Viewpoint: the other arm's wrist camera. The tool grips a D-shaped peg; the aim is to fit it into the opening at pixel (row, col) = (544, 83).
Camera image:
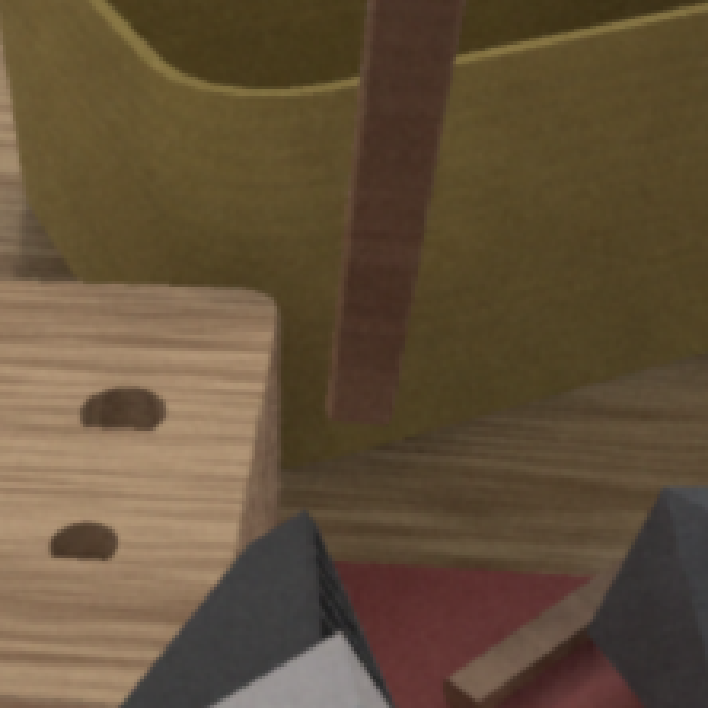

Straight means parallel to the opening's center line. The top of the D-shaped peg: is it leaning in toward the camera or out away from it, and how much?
In toward the camera, 17 degrees

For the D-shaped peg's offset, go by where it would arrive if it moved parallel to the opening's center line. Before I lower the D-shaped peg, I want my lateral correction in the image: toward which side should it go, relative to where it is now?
The left.

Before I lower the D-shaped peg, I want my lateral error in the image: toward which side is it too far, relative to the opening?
The right.
